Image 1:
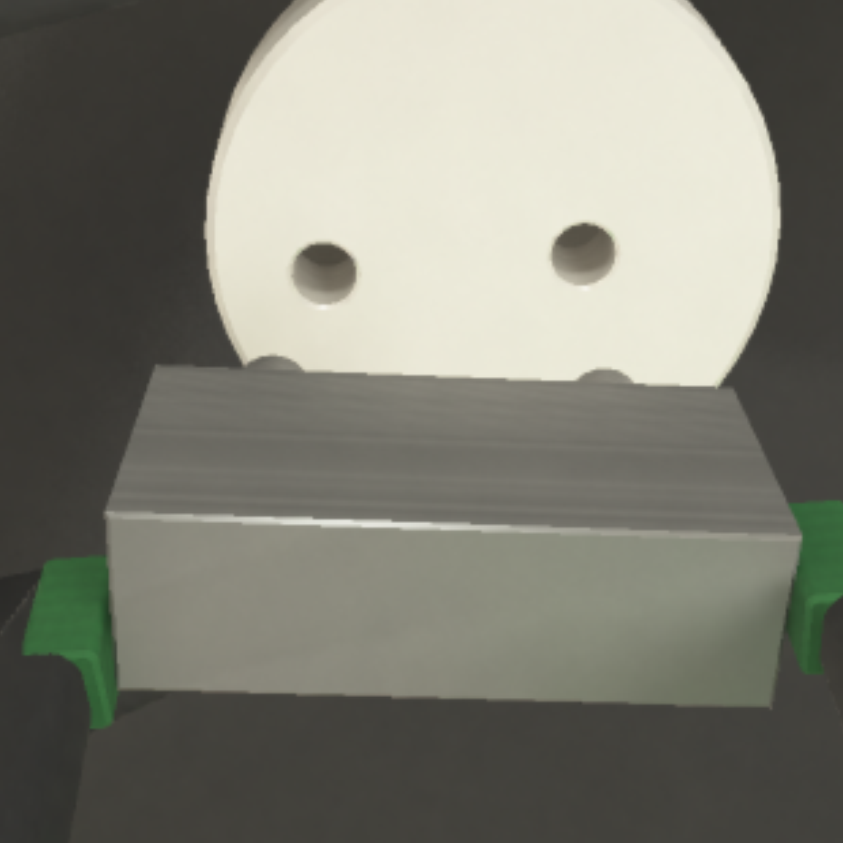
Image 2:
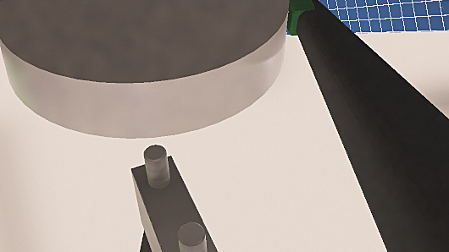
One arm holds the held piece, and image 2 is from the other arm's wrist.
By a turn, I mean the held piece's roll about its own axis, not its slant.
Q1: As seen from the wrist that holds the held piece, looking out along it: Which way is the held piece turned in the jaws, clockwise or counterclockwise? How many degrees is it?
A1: 7° clockwise
